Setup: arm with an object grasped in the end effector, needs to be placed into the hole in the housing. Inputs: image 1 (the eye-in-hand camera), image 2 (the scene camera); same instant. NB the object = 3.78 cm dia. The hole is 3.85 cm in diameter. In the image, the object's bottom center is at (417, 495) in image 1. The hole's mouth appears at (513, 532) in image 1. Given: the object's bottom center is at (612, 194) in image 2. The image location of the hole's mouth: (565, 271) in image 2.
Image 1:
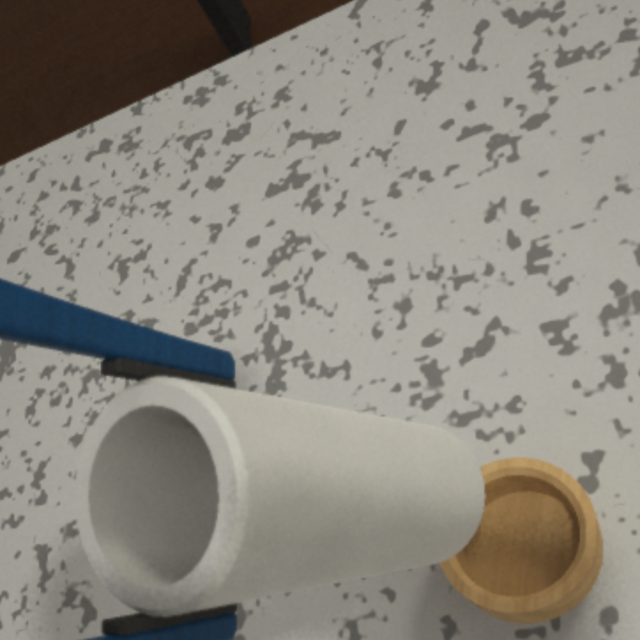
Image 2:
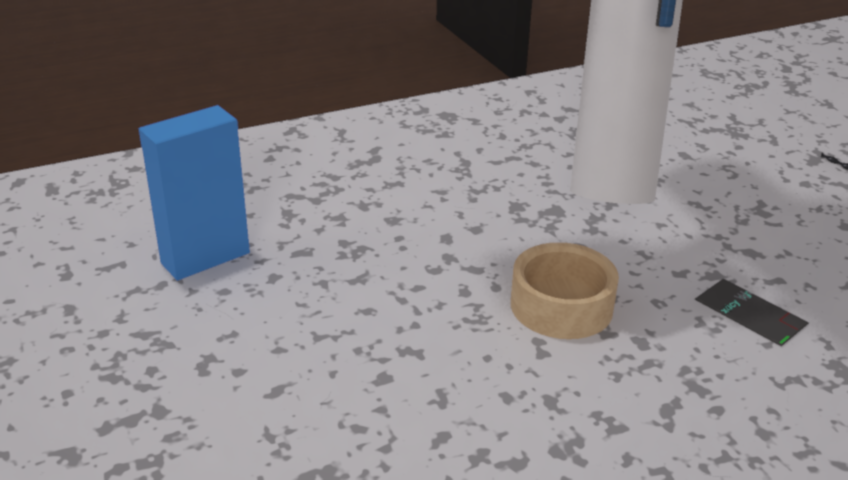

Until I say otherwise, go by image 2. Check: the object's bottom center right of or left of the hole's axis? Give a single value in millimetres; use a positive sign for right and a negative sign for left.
+15.9
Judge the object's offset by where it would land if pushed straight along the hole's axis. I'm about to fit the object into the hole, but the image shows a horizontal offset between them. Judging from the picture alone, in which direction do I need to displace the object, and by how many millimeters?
Left, 15.9 mm.
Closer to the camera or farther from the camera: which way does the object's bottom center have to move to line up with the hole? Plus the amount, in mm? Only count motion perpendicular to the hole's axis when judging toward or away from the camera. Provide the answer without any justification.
8.6 mm closer
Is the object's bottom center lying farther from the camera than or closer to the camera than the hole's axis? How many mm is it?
8.6 mm farther
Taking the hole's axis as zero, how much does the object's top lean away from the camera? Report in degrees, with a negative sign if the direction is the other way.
+20
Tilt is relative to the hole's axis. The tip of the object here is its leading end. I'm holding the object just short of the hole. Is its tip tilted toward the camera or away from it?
Toward the camera.
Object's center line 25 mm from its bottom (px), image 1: (372, 495)
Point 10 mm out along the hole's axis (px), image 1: (506, 523)
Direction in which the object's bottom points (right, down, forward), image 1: [0.54, 0.00, 0.84]
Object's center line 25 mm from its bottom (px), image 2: (619, 138)
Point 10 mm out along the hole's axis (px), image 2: (568, 254)
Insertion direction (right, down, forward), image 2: [-0.02, 0.83, 0.55]
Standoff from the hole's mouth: 39.4 mm
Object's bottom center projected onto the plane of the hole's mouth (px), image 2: (601, 266)
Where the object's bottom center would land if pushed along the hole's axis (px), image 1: (454, 534)
